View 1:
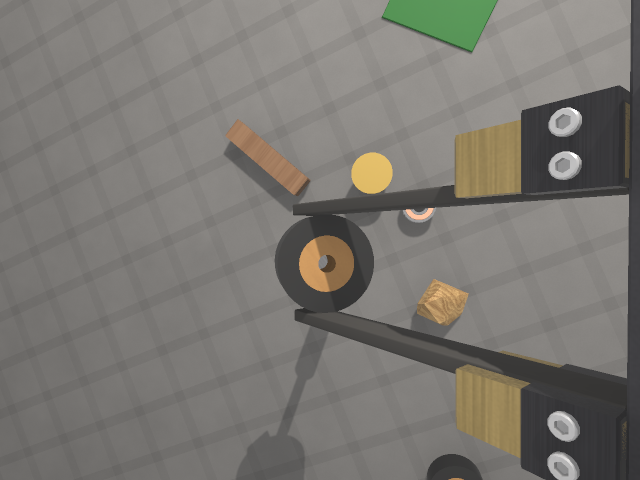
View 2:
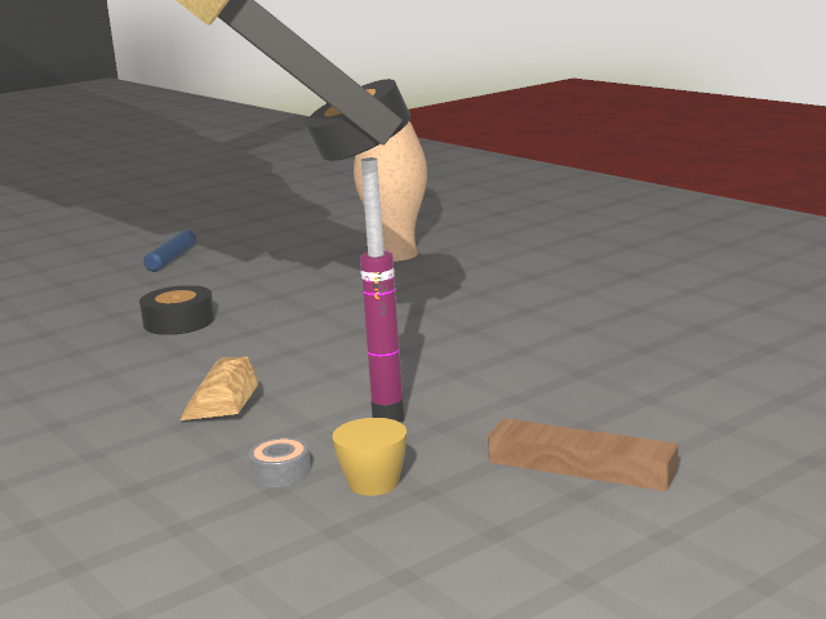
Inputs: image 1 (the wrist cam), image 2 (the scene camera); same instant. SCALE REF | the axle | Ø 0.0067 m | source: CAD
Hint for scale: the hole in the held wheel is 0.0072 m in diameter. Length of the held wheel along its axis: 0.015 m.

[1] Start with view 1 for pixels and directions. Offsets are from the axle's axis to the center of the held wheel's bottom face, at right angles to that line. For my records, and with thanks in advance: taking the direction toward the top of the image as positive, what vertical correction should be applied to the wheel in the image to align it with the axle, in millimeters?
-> -2.0 mm

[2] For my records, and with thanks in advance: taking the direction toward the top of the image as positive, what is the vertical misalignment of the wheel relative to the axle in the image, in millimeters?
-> +2.0 mm

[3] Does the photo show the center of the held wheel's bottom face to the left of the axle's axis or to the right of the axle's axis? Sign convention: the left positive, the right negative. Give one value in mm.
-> -0.8

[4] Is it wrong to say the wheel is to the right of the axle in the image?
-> No

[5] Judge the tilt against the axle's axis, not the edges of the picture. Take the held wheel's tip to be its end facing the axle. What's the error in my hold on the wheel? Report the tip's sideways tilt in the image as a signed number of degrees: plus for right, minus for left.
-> -21°
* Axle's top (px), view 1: (321, 263)
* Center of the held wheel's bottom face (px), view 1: (319, 260)
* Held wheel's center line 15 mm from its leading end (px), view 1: (326, 263)
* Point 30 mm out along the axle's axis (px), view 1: (308, 270)
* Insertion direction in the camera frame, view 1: [0.18, -0.03, 0.98]
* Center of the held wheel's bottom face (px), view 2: (366, 137)
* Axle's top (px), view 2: (369, 159)
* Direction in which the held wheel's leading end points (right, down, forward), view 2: [0.41, 0.82, 0.40]
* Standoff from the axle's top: 9.4 mm
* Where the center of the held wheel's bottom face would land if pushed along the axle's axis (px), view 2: (368, 160)
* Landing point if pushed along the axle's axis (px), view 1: (323, 259)

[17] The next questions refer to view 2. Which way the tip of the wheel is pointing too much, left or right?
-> It points too much to the right.

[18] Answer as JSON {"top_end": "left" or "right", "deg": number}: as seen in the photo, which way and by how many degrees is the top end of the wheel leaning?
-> {"top_end": "left", "deg": 21}
